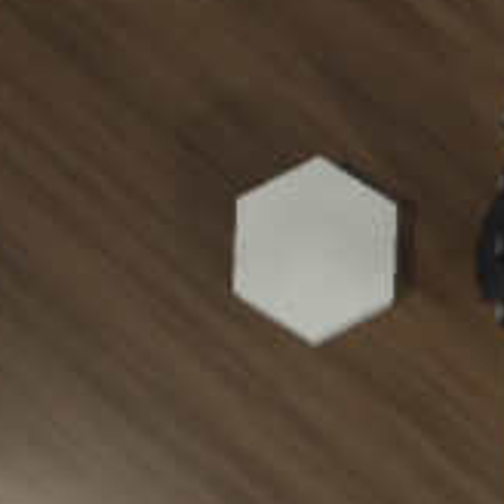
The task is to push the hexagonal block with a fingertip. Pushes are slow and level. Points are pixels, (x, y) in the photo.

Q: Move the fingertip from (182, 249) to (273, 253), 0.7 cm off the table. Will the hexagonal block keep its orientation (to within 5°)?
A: Yes.
